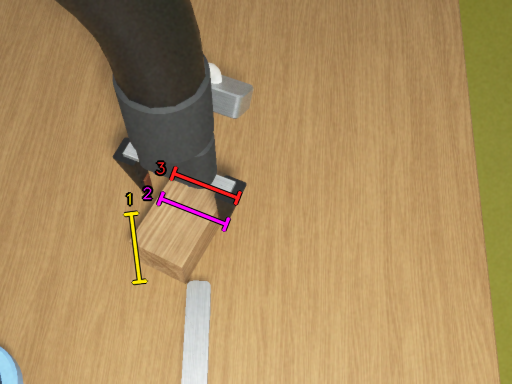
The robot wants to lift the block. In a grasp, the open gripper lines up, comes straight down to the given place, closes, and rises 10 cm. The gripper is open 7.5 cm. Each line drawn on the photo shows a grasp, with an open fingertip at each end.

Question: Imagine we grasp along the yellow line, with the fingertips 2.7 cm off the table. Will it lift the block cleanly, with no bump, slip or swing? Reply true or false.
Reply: false

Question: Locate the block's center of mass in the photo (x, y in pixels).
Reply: (185, 219)
